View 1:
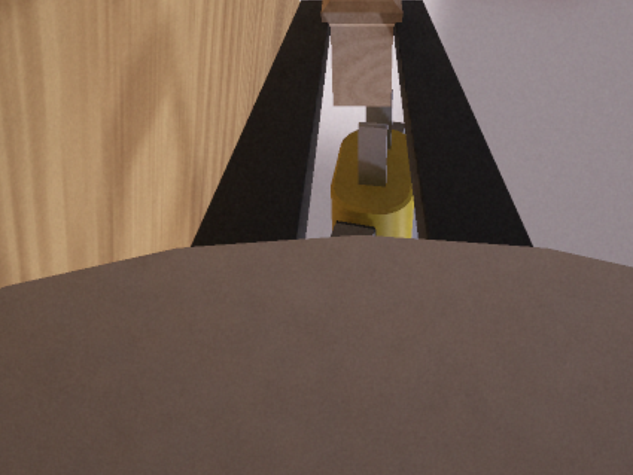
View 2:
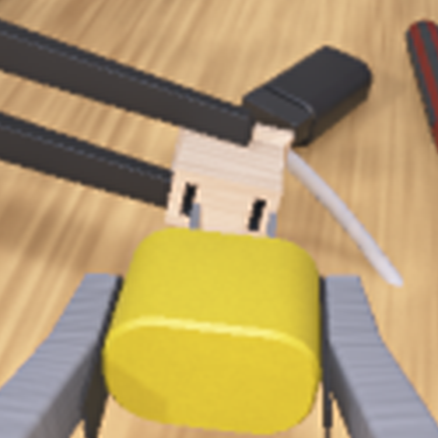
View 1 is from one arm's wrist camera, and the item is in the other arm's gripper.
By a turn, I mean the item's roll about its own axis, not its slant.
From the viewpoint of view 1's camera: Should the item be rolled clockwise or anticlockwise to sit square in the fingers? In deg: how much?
clockwise, 6.5°
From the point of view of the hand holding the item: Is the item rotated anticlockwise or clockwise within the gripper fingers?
clockwise
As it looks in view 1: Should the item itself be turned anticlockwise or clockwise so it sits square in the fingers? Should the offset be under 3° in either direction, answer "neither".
clockwise
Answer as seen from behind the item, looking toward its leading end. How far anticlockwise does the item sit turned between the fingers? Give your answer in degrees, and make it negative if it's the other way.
-6.5
